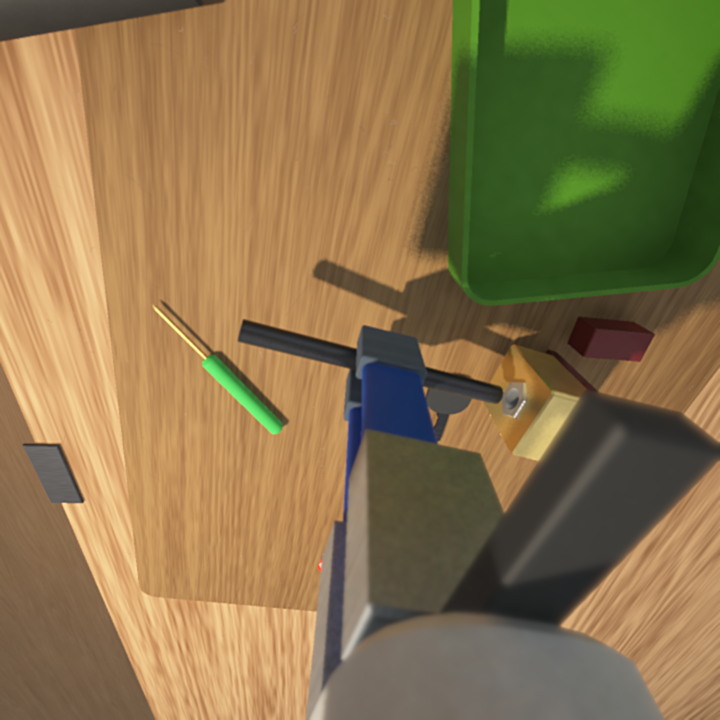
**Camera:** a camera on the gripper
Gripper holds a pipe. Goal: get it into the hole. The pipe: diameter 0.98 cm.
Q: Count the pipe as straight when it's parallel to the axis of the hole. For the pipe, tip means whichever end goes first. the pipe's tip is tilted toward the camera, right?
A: no

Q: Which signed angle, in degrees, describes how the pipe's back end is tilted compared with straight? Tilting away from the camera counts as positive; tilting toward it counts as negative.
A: -7.8°

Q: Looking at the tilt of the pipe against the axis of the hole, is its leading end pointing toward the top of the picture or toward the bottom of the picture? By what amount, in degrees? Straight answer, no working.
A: Up, 0.7°

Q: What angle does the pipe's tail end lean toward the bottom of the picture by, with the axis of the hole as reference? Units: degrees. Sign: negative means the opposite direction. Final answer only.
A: +0.7
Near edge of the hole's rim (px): [518, 400]
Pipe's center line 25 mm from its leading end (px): [455, 384]
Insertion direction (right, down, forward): [0.95, 0.26, 0.16]
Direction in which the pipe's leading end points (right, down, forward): [0.93, 0.24, 0.30]
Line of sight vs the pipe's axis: 51.9°

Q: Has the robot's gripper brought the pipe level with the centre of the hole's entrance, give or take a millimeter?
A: No
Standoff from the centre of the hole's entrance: 9.1 mm
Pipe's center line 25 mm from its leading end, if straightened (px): [452, 382]
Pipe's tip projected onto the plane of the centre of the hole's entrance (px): [512, 398]
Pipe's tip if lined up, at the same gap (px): [496, 394]
